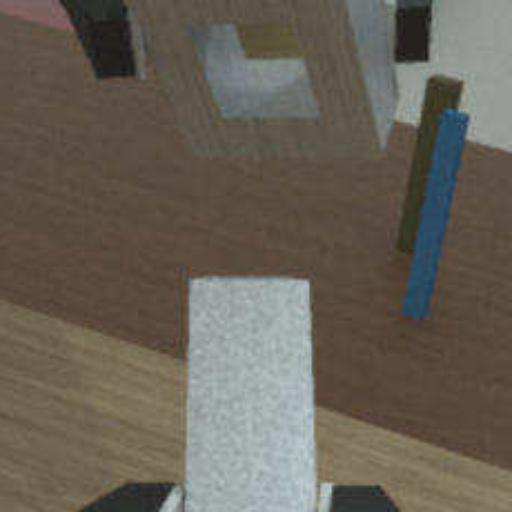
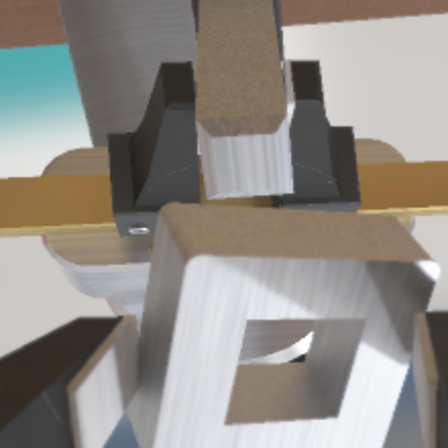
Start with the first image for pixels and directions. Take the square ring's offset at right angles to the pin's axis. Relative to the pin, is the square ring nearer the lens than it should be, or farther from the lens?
Nearer
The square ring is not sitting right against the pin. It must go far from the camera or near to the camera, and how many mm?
Far from the camera, by 2.1 mm.
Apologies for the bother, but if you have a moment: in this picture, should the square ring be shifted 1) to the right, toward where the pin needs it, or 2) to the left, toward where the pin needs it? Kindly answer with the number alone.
2
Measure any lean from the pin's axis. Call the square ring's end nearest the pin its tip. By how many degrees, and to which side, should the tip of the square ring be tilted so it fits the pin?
16° to the right
